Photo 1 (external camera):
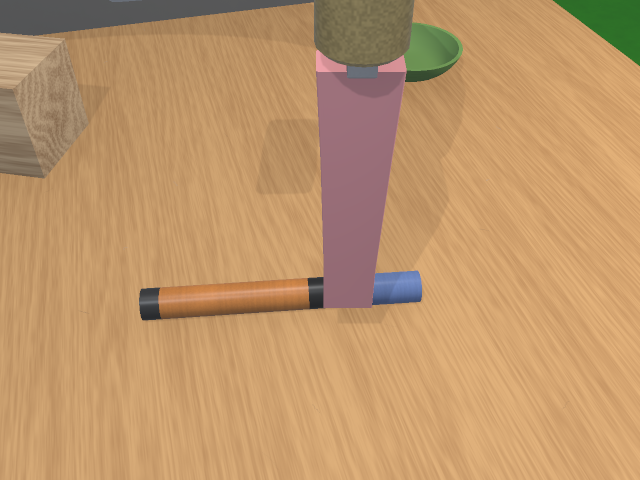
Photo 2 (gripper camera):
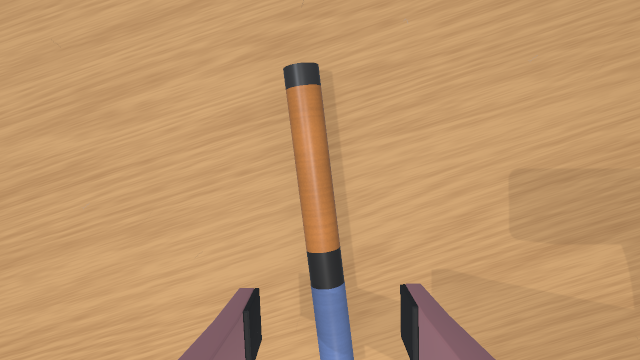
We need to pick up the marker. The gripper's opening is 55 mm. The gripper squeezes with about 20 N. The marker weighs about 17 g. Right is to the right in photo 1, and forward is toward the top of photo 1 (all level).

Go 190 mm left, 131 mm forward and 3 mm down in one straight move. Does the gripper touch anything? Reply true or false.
true
